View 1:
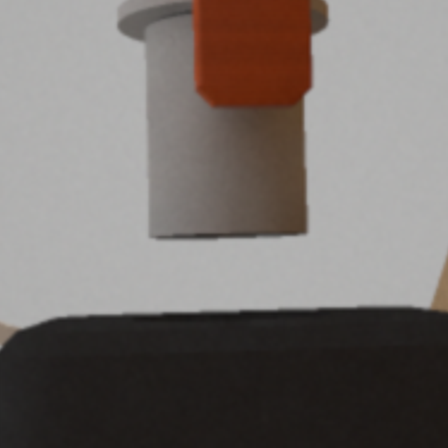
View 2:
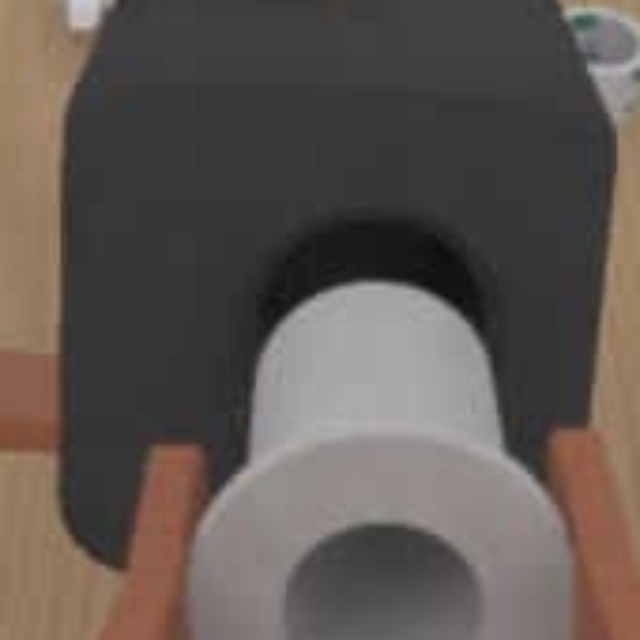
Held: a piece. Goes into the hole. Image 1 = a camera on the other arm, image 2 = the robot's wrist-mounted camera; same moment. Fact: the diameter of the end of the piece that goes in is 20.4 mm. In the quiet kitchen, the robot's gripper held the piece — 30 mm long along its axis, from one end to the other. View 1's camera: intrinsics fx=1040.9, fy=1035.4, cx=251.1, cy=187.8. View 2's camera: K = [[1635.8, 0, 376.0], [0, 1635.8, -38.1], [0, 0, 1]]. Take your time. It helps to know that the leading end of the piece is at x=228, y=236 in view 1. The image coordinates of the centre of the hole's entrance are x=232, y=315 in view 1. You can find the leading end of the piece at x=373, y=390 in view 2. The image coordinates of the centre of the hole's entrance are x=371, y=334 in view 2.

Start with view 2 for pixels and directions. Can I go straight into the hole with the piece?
Yes. It's lined up and straight, so push it straight in.
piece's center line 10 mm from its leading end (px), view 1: x=226, y=159
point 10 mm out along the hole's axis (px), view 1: x=230, y=238
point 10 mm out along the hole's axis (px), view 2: x=374, y=390
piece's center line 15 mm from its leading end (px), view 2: x=377, y=489
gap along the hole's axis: 10.3 mm
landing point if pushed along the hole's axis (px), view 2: x=371, y=332
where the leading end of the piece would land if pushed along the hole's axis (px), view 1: x=230, y=316
